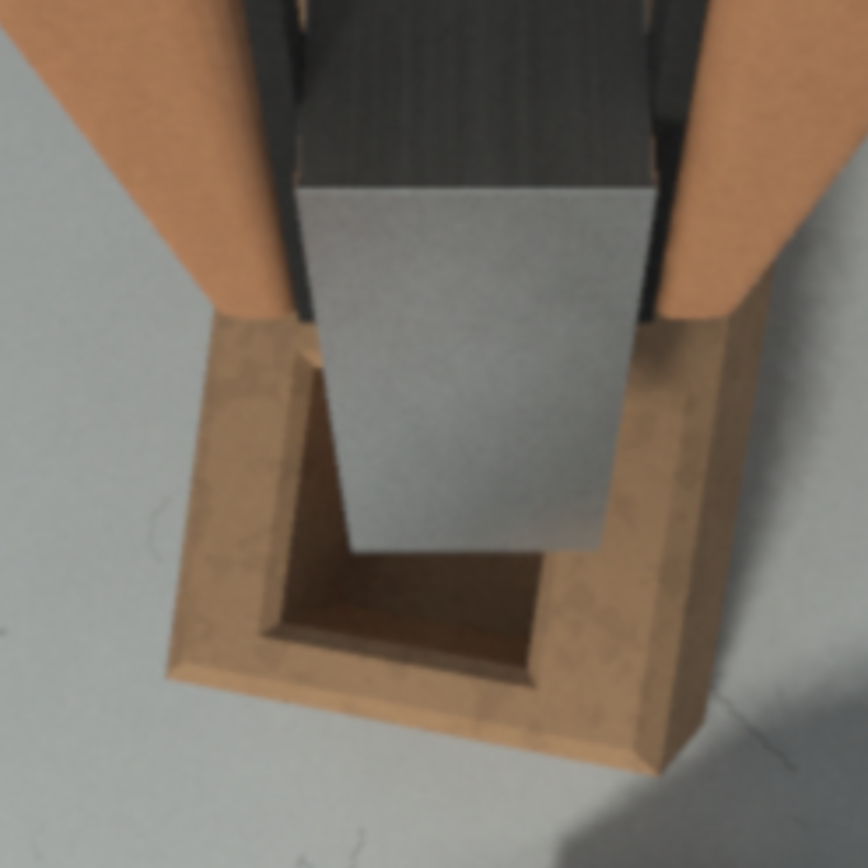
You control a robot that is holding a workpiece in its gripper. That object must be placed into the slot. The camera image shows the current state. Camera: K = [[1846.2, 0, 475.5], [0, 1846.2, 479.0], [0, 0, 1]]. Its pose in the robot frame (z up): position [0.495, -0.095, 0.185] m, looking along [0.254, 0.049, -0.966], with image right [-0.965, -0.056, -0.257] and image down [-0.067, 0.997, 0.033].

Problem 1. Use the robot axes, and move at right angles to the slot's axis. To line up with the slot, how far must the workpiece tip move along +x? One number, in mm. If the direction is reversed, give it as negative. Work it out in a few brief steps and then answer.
Move toward the bottom of the picture ≈ 5.0 mm, along [-0.18, 0.98, 0.00]
Move to the far side ≈ 7.7 mm, along [0.98, 0.18, 0.00]
x: 5.0 × -0.18 + 7.7 × 0.98 = 6.6 mm
=> 6.6

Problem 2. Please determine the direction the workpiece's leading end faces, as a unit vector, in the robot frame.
[0.20, 0.47, -0.86]

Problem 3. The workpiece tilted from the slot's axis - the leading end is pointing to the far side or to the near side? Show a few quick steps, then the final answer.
Leading end at x=475, y=440
30 mm back along its center line: x=475, y=203
If it were straight, that would be at x=335, y=447
The difference has a component of 147.2 px to the near side
At about 17.3 px/mm, that's 147.2 / 17.3 = 8.5 mm
Its tail end leans asin(8.5 / 30) = 16° that way, so its leading end points to the far side
=> Far side

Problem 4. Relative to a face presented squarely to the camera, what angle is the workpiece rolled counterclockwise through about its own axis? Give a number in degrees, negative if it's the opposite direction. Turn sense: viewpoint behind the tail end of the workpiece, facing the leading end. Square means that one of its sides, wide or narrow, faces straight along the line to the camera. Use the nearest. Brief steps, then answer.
Across its leading end, its midline runs from x=355, y=440 to x=596, y=440
Square to the camera, that would run from x=355, y=440 to x=596, y=440
So it's rolled about 0°
=> 0

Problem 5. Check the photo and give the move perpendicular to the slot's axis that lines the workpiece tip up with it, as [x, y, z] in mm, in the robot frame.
[6.7, 6.3, 0.0]

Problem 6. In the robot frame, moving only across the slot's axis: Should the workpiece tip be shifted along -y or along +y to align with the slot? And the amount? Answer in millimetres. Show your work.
Move toward the bottom of the picture ≈ 5.0 mm, along [-0.18, 0.98, 0.00]
Move to the far side ≈ 7.7 mm, along [0.98, 0.18, 0.00]
y: 5.0 × 0.98 + 7.7 × 0.18 = 6.3 mm
=> +y, 6.3 mm

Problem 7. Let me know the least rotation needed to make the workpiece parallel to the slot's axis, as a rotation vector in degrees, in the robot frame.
[-28, 12, 0]

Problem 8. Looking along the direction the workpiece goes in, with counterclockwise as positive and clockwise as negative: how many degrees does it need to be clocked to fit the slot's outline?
-12°

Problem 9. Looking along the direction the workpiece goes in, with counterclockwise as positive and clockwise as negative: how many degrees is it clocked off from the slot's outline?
12°

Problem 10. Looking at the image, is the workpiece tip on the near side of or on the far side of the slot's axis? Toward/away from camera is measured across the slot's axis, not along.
Near side

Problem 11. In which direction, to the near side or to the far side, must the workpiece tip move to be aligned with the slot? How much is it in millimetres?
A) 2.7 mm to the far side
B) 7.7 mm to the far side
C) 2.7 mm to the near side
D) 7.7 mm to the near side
B
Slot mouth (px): x=414, y=516
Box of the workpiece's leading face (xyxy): [352, 335, 599, 551]
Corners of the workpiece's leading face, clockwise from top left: x=358, y=335, x=593, y=335, x=599, y=551, x=352, y=551
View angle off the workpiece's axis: 26°
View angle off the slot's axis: 17°
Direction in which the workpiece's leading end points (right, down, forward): [0.00, 0.42, 0.91]
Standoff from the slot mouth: 8.3 mm
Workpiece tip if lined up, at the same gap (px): x=381, y=522
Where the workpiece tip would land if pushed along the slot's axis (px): x=504, y=439
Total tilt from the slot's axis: 31°
